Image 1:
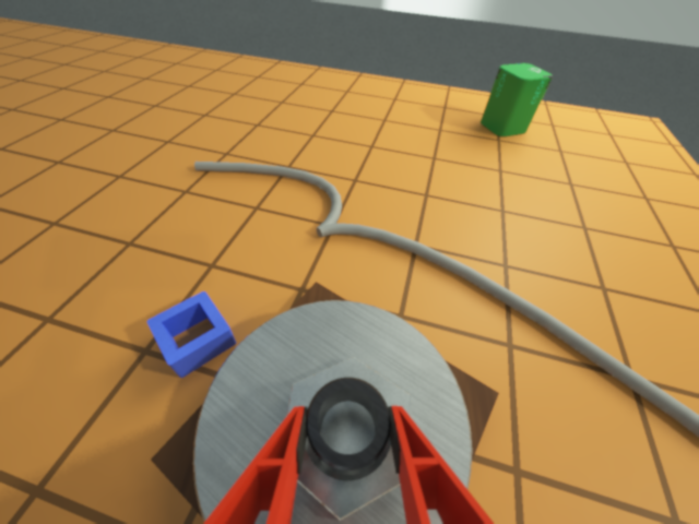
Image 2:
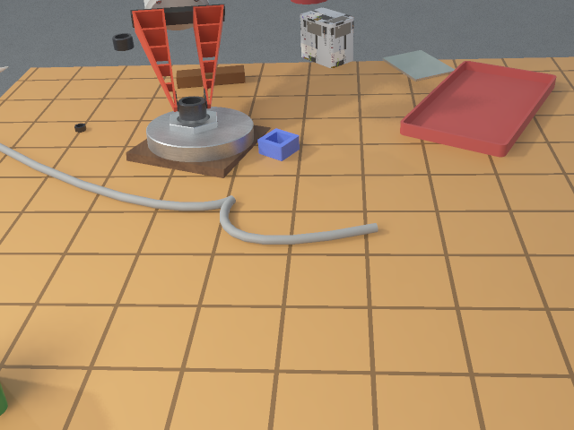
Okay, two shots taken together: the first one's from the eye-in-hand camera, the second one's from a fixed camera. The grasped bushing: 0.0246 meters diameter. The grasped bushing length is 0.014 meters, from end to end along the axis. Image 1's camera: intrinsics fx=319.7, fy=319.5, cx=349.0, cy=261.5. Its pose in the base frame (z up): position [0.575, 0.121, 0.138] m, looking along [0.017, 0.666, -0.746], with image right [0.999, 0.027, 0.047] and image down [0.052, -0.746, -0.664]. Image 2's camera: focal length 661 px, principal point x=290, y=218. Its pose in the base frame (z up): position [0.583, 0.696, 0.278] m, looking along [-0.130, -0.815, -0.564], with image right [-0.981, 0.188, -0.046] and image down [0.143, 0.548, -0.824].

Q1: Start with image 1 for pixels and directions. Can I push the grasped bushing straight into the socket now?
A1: Yes. It's lined up and straight, so slide it straight in.
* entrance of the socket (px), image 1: x=347, y=426
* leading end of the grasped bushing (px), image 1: x=348, y=429
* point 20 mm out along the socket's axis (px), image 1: x=347, y=411
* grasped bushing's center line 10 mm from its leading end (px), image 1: x=348, y=422
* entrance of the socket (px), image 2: x=193, y=117
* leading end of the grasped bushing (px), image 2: x=193, y=115
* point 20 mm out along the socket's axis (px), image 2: x=191, y=96
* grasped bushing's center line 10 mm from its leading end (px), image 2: x=192, y=105
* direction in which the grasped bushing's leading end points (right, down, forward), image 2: [0.02, 0.86, 0.50]
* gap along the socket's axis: 1.3 mm
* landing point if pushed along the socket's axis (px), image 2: x=193, y=117
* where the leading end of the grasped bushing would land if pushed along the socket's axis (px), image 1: x=348, y=430
